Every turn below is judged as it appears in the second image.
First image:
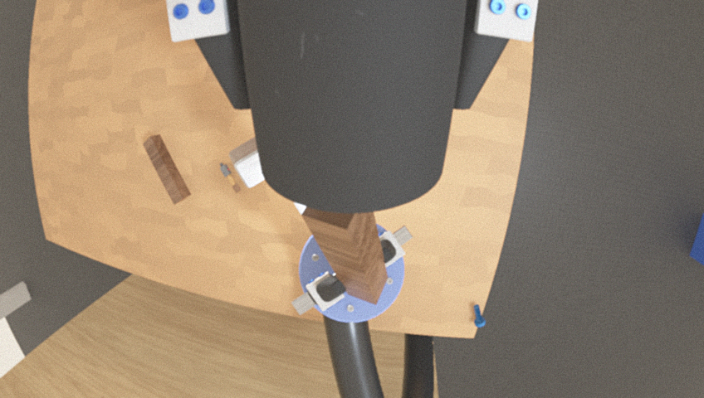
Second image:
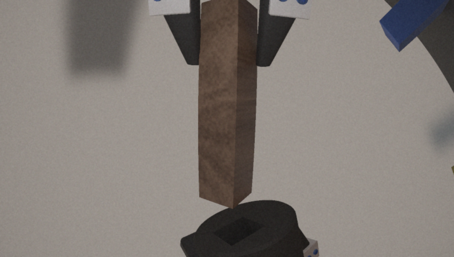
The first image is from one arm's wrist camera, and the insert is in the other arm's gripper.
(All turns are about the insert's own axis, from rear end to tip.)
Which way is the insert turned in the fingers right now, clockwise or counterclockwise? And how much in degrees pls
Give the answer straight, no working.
31.7 degrees clockwise
